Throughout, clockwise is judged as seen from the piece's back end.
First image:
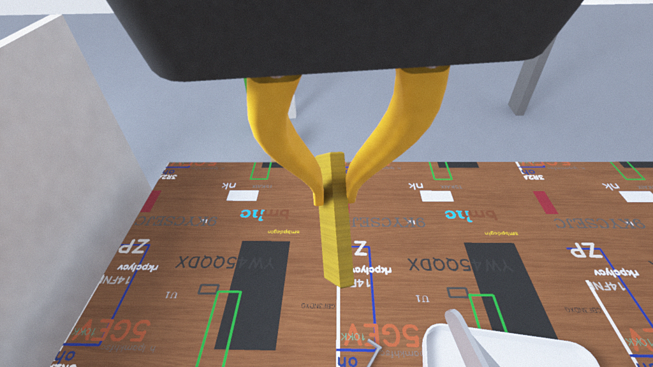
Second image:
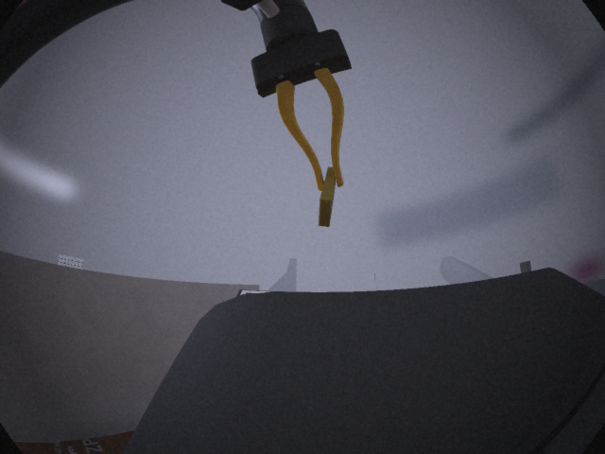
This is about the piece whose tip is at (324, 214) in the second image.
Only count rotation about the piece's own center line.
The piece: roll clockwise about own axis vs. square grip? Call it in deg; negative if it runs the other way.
-20
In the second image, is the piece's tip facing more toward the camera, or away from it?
Toward
